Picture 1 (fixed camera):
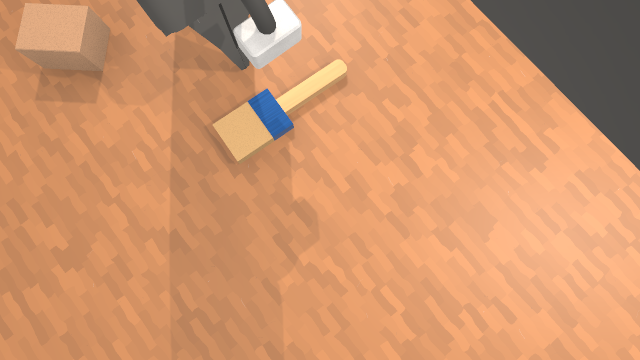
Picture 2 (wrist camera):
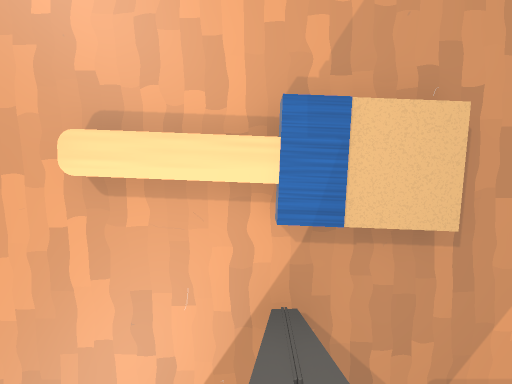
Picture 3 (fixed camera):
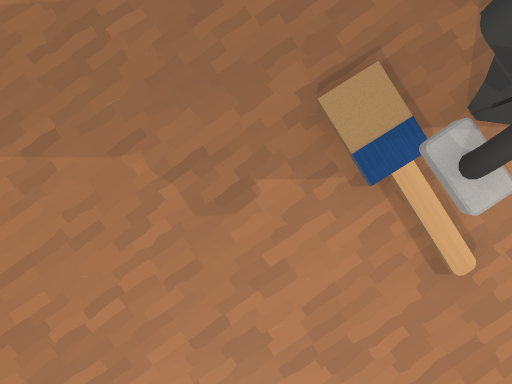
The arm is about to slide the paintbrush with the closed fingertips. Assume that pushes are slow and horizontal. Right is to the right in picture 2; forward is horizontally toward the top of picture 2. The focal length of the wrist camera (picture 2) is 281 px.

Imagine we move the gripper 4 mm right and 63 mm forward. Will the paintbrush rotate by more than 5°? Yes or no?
No
